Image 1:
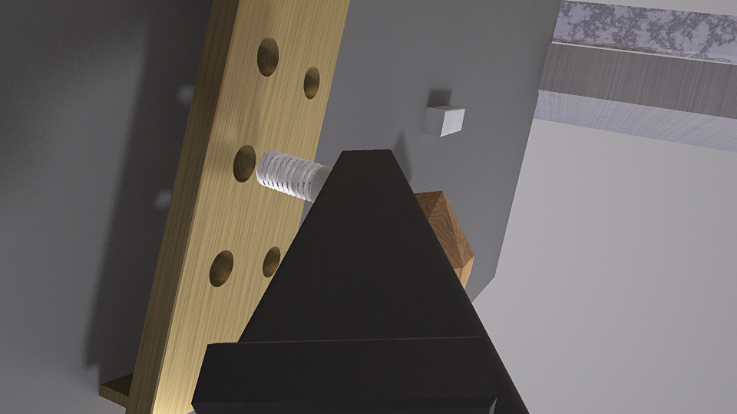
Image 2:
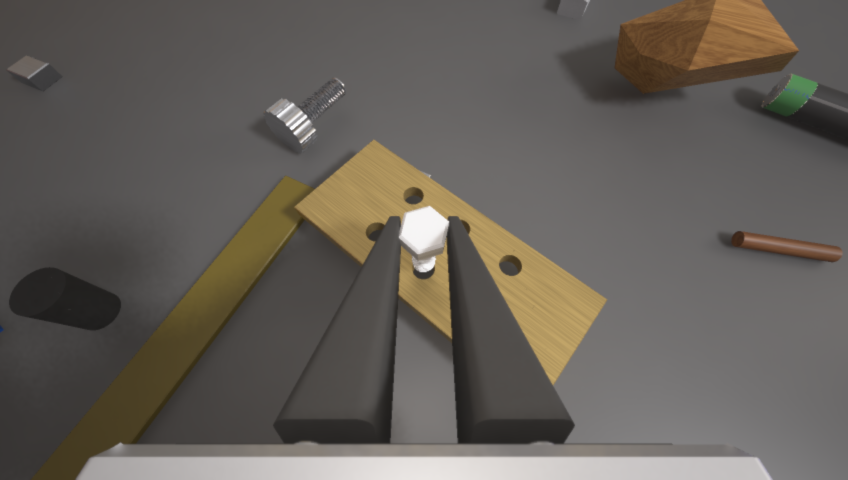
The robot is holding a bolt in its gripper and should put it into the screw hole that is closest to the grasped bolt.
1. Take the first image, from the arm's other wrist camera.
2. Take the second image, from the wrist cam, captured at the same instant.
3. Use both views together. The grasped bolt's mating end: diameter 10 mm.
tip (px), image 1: [267, 167]
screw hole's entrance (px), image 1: [244, 163]
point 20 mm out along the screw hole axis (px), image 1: [311, 179]
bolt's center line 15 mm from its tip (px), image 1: [314, 182]
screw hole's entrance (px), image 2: [423, 268]
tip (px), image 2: [423, 261]
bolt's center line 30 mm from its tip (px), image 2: [423, 236]
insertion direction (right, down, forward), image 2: [0.00, 0.44, 0.90]
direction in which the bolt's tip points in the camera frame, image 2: [0.00, 0.35, 0.94]
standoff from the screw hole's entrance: 6.5 mm
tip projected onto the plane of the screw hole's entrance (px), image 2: [423, 266]
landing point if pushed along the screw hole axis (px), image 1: [246, 162]

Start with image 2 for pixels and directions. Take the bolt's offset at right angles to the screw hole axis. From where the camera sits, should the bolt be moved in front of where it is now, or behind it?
in front

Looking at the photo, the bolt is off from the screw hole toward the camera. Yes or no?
No

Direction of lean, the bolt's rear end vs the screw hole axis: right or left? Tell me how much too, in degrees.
0°

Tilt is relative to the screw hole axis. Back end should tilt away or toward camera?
away

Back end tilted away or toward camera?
toward

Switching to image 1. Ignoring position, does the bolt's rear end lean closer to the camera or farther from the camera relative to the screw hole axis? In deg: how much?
closer, 4°

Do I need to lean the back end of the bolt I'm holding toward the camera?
No.
